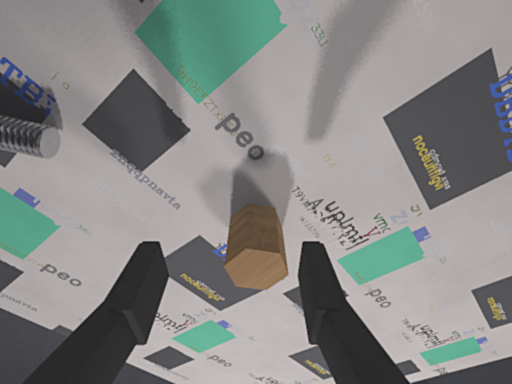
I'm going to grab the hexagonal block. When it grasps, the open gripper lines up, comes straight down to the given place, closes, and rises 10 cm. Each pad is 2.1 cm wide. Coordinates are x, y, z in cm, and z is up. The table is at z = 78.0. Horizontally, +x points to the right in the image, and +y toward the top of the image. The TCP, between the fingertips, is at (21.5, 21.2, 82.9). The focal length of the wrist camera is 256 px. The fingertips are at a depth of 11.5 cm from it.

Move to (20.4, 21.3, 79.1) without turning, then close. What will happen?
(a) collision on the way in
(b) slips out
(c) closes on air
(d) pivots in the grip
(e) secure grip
a

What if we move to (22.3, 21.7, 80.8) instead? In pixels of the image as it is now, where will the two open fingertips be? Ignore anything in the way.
(191, 221) and (310, 221)

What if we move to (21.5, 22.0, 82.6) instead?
(164, 241) and (300, 241)

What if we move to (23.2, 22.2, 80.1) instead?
(210, 204) and (325, 204)

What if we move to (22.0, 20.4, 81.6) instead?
(185, 251) and (304, 250)

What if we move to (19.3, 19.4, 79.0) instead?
(153, 231) and (251, 231)

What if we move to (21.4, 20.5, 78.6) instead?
(186, 211) and (286, 212)

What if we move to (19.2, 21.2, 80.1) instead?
(136, 219) and (248, 219)
